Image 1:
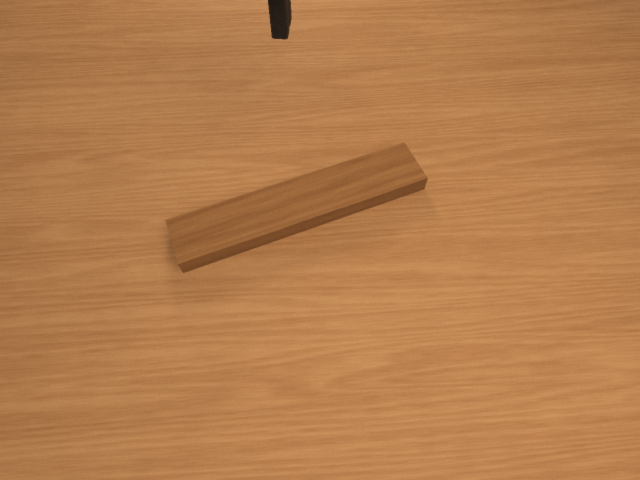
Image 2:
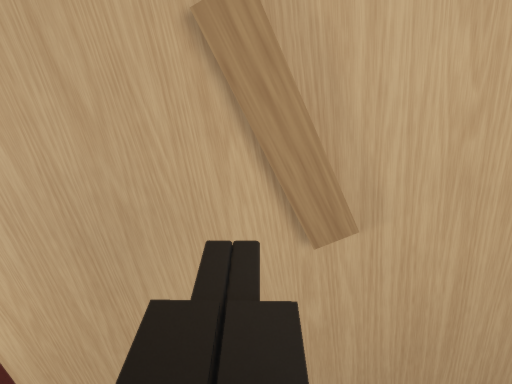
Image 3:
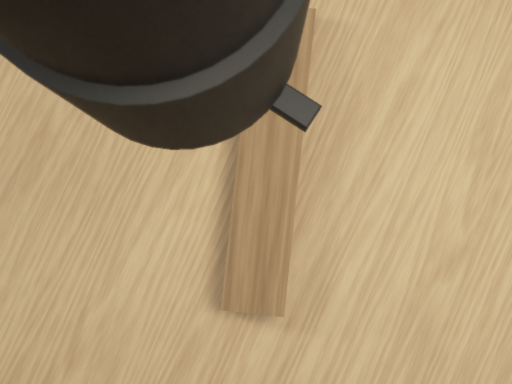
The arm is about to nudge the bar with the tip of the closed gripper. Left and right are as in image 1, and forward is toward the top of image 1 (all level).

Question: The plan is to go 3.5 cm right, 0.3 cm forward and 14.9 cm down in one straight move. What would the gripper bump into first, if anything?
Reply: The bar
